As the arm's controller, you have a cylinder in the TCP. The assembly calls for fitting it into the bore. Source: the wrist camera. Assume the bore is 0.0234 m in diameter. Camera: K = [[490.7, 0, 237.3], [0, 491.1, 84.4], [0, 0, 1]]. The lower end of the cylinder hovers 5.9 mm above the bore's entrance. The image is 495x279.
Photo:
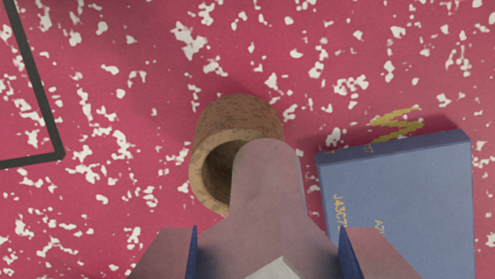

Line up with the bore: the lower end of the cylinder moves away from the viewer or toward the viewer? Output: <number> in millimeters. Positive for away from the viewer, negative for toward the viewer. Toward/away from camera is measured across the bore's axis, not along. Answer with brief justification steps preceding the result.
Tip at (266,167), bore at (239,175)
Gap along the axis ≈ 5.9 mm
Pushed straight in, it lands at (265,157)
Its miss has a component of 16.6 px toward the viewer
Scale that way ≈ 2.89 px/mm
Offset = 16.6 / 2.89 = 5.7 mm
Answer: +5.7
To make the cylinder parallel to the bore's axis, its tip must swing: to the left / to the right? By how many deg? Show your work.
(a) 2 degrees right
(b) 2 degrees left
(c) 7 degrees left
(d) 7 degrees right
Tip at (266,167)
30 mm back along its center line: (268,238)
If it were straight, that would be at (273,232)
The difference has a component of 5.0 px to the left
At about 4.28 px/mm, that's 5.0 / 4.28 = 1.2 mm
Its tail end leans asin(1.2 / 30) = 2° that way, so its tip points to the right
Answer: b
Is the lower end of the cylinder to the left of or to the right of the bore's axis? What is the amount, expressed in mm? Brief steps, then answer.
Tip at (266,167), bore at (239,175)
Gap along the axis ≈ 5.9 mm
Pushed straight in, it lands at (265,157)
Its miss has a component of 27.0 px to the right
Scale that way ≈ 3.29 px/mm
Offset = 27.0 / 3.29 = 8.2 mm
Answer: 8.2 mm right
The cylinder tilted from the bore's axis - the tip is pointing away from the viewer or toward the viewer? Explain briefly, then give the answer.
Tip at (266,167)
30 mm back along its center line: (268,238)
If it were straight, that would be at (273,232)
The difference has a component of 6.0 px away from the viewer
At about 3.54 px/mm, that's 6.0 / 3.54 = 1.7 mm
Its tail end leans asin(1.7 / 30) = 3° that way, so its tip points toward the viewer
Answer: toward
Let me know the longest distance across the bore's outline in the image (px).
76
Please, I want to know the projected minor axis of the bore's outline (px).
66
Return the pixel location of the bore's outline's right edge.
(277,173)
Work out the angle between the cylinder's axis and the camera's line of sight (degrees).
33
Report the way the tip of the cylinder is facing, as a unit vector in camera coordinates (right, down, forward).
[0.04, -0.41, 0.91]
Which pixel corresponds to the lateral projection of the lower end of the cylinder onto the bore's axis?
(239,185)
